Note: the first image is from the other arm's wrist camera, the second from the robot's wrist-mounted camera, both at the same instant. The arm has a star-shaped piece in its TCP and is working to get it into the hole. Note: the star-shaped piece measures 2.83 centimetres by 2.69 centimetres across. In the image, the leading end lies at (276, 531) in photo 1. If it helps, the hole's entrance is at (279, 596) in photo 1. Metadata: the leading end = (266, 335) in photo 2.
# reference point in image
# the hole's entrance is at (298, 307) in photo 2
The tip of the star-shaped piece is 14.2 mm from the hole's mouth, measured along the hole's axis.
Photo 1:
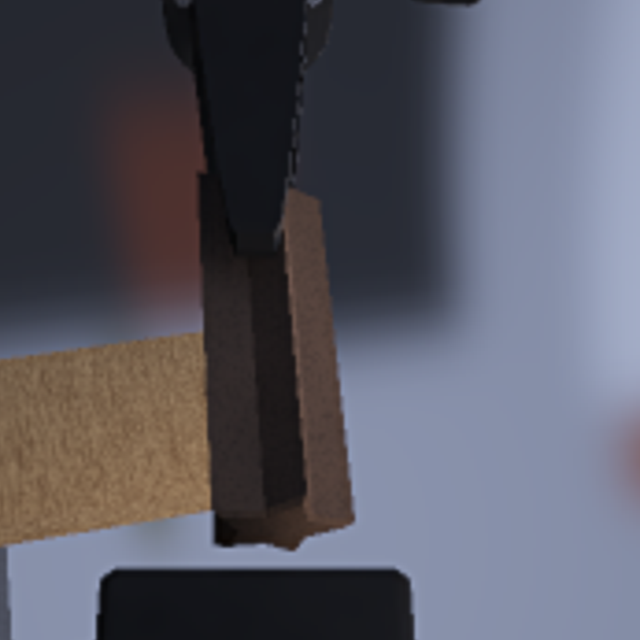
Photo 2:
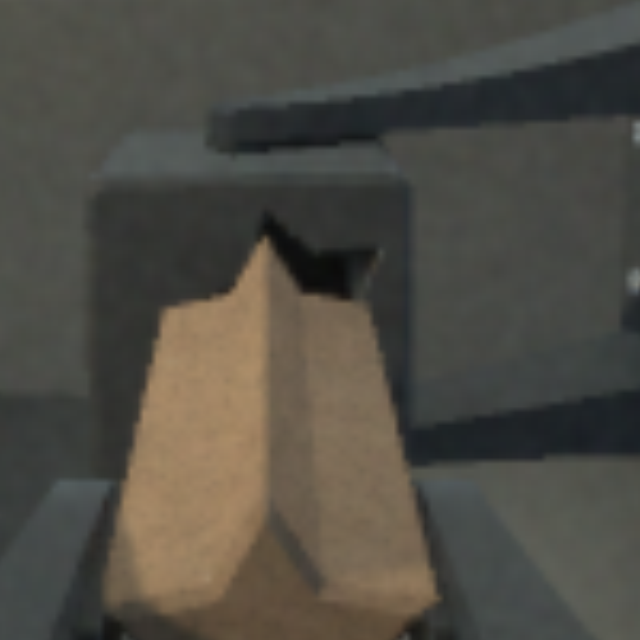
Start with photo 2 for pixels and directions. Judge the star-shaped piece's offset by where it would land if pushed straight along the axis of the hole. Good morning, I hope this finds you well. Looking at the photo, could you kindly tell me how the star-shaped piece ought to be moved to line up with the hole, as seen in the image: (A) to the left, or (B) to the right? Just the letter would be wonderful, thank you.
B
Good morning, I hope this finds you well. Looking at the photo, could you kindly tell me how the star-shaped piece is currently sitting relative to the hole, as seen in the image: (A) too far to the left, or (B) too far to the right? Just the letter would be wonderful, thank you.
A
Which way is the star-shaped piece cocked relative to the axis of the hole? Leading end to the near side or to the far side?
near side
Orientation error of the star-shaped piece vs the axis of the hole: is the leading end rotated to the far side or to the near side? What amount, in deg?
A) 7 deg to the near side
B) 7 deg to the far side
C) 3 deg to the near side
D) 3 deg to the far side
C
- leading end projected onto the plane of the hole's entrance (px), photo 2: (266, 309)
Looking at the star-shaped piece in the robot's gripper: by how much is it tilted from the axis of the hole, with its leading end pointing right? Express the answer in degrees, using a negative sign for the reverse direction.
0
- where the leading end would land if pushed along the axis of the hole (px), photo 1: (277, 604)
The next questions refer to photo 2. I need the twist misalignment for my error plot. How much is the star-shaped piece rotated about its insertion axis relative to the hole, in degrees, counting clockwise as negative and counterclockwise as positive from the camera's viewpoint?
-17°
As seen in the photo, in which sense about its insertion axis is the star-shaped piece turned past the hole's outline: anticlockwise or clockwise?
clockwise
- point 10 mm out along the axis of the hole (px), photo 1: (279, 543)
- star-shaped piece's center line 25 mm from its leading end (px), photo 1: (268, 414)
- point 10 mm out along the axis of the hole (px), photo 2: (300, 325)
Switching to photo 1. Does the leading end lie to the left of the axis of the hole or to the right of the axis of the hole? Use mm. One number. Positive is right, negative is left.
-0.4
